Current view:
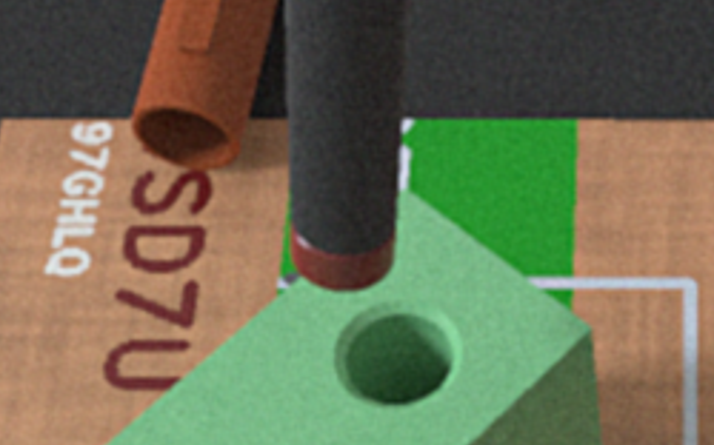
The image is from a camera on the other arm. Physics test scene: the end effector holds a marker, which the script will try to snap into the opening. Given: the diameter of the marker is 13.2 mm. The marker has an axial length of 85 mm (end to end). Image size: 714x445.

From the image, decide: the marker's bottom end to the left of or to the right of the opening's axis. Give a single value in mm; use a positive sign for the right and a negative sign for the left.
-3.6
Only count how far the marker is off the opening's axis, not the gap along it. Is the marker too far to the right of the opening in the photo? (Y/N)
N
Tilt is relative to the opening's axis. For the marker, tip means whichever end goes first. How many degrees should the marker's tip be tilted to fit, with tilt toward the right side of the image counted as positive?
10°
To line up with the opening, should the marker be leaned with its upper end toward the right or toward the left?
Its upper end should be leaned toward the left.
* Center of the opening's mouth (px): (398, 353)
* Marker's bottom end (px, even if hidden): (343, 256)
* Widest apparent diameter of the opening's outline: 109 px
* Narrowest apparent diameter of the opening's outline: 91 px
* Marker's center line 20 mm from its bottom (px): (345, 152)
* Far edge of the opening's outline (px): (386, 310)
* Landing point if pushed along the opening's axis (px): (371, 354)
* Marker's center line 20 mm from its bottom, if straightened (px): (315, 159)
